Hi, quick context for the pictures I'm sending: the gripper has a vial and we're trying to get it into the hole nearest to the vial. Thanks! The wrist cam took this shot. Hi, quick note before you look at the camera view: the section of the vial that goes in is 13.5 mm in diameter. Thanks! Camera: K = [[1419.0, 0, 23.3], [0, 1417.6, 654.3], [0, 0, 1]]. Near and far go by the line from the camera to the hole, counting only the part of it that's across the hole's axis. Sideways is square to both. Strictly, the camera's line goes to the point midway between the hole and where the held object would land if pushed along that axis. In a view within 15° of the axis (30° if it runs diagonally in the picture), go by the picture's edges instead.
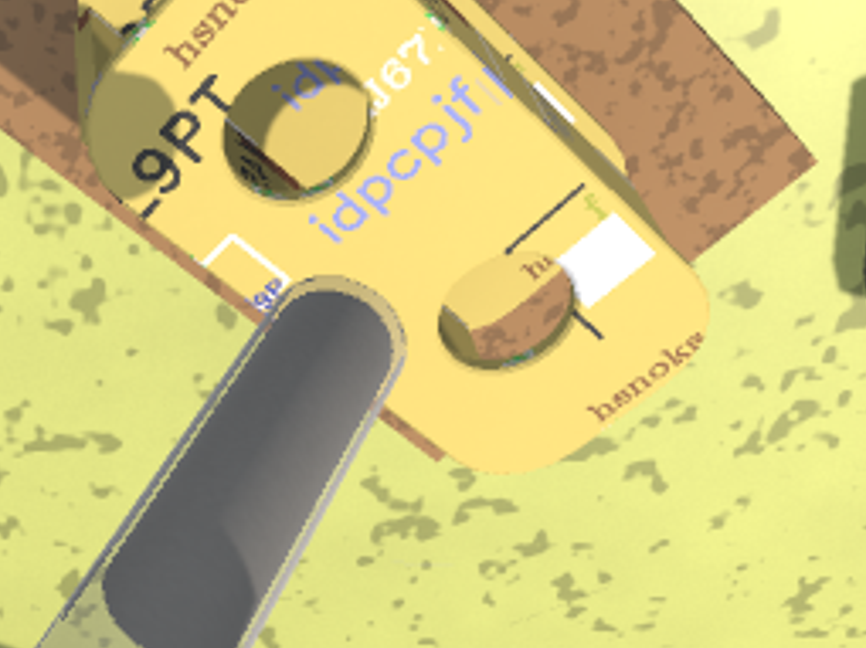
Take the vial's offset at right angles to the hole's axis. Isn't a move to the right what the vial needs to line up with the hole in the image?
Yes

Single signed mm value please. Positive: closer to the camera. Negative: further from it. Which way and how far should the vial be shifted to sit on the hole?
5.7

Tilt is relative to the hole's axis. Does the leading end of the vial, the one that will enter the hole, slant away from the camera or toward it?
away

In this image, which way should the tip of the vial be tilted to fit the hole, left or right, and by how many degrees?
Left, 24 degrees
